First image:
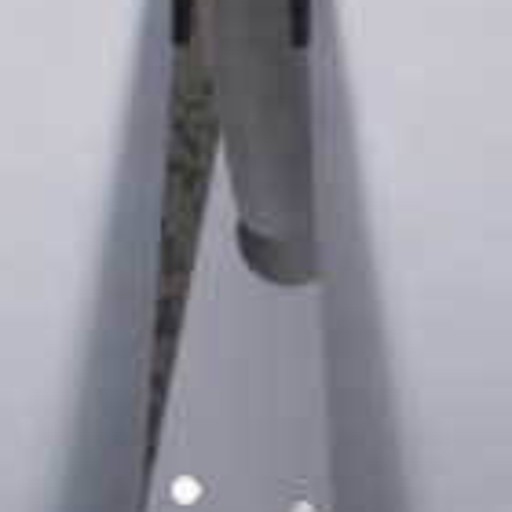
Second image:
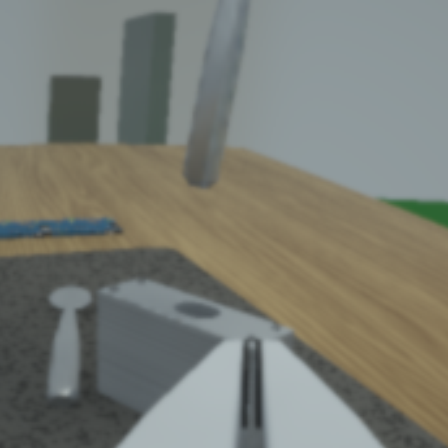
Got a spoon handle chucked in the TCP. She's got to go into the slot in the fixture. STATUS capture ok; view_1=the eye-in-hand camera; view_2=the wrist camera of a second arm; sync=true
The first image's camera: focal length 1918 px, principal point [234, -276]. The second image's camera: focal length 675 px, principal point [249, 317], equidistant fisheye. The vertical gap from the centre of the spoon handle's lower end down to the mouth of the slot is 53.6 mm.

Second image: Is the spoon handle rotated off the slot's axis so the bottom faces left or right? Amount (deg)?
left, 6°

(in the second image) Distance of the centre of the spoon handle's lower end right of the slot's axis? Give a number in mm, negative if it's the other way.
-3.1

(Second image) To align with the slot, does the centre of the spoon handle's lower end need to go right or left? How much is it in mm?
right, 3.1 mm

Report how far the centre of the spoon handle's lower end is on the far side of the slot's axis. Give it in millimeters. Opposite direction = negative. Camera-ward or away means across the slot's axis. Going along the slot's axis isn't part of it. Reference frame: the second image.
5.7

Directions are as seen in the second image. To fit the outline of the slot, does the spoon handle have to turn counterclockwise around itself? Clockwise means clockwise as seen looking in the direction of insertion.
no
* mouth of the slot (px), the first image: [292, 215]
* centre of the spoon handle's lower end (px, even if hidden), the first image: [277, 184]
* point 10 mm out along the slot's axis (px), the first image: [294, 203]
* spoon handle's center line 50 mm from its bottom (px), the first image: [261, 53]
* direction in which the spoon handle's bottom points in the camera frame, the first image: [0.06, 0.49, 0.87]
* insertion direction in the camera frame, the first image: [0.00, 0.41, 0.91]
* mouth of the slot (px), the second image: [197, 309]
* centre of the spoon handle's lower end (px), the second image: [198, 186]
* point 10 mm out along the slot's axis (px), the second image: [198, 288]
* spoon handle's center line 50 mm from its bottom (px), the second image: [220, 70]
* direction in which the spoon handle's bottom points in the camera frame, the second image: [-0.19, 0.92, 0.34]
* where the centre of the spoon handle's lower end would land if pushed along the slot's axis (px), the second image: [190, 305]
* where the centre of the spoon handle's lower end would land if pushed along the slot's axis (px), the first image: [270, 250]

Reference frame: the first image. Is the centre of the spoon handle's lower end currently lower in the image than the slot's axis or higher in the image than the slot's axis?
lower

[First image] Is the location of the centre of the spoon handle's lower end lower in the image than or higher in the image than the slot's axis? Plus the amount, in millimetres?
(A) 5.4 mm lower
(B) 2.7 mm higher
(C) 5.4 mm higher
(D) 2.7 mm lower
A
